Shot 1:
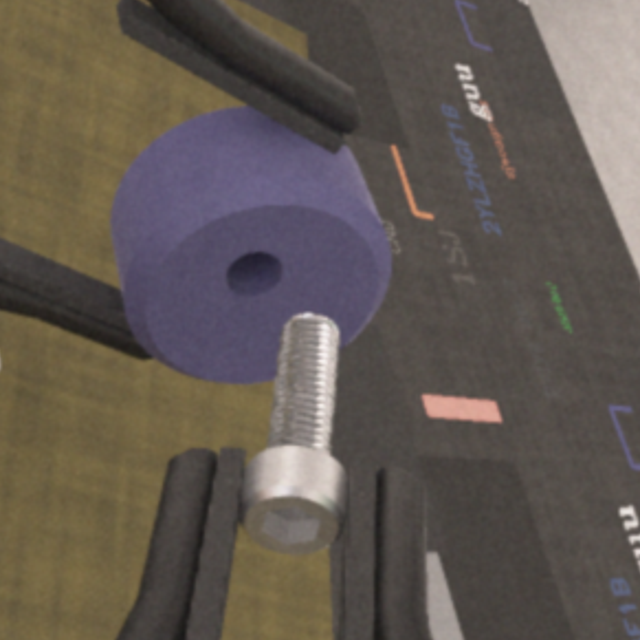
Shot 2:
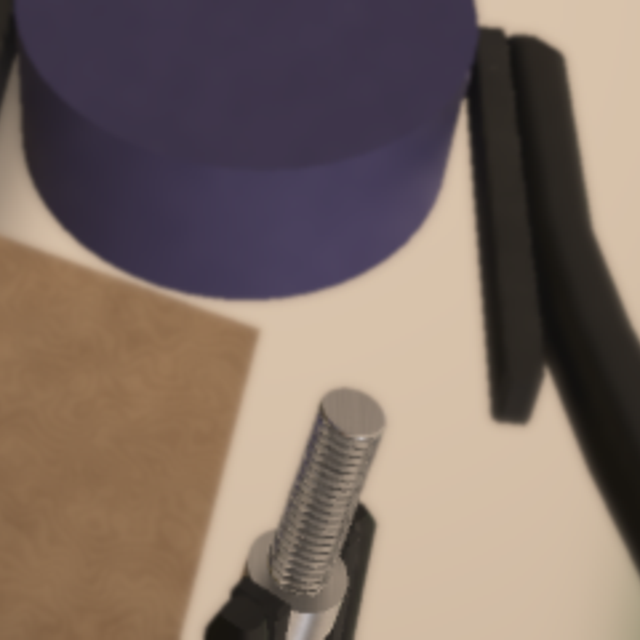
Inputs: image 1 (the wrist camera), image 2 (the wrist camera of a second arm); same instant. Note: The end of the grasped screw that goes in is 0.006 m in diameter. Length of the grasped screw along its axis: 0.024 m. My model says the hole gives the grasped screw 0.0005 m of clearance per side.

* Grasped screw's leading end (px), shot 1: (310, 334)
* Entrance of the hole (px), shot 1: (254, 274)
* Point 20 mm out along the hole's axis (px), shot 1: (290, 397)
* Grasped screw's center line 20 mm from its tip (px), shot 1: (295, 487)
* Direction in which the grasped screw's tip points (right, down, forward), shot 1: [0.07, -0.73, 0.68]
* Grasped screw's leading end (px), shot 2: (354, 410)
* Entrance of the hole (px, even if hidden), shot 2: (265, 182)
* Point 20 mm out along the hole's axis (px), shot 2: (247, 335)
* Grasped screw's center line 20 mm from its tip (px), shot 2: (295, 574)
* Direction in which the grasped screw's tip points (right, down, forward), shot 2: [0.22, -0.87, -0.44]
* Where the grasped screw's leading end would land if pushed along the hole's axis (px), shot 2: (388, 248)
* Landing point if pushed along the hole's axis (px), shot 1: (267, 200)
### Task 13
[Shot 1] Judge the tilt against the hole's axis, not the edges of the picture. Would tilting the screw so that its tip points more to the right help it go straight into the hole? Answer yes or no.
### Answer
no
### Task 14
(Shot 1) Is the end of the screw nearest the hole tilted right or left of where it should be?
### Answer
right
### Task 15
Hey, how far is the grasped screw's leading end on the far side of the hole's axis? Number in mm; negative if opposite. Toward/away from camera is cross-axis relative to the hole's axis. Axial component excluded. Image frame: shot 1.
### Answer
-10.1
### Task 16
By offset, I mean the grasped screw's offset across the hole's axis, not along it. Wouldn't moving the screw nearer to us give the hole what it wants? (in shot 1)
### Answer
No
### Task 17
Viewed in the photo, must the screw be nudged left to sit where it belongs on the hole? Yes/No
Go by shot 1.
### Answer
Yes
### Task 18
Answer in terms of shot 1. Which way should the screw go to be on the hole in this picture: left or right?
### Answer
left
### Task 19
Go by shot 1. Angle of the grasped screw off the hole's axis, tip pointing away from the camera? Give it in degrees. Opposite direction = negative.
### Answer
6
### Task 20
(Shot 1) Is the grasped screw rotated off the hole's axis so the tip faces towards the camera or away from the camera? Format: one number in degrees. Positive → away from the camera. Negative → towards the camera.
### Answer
6
